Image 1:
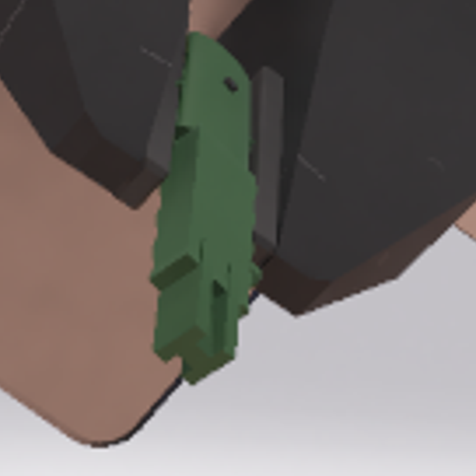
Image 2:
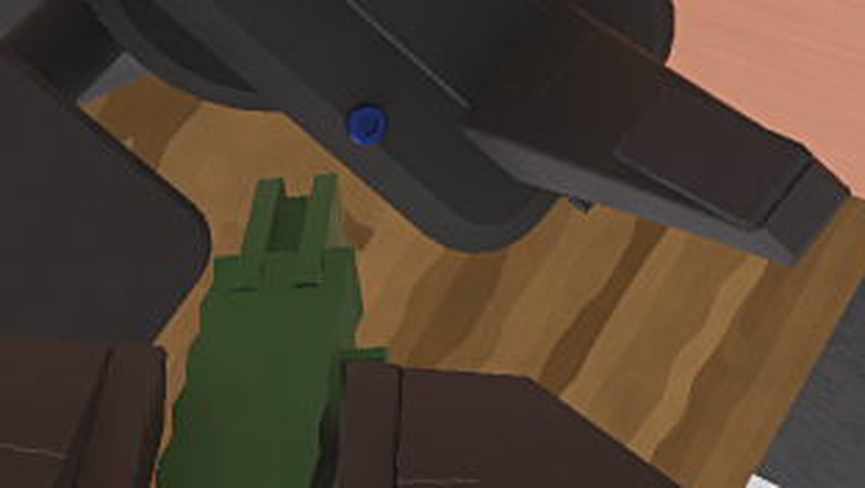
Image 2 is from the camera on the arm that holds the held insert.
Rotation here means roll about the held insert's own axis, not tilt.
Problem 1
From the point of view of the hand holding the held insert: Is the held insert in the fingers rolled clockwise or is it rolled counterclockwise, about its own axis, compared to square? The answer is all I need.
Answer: counterclockwise

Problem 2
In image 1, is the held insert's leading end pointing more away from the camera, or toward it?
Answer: toward

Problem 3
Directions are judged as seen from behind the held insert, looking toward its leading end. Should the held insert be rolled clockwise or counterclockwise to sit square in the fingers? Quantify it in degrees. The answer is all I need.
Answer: 11.2° clockwise

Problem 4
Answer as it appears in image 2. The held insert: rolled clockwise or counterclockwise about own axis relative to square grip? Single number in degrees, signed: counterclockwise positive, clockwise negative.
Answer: 11.2
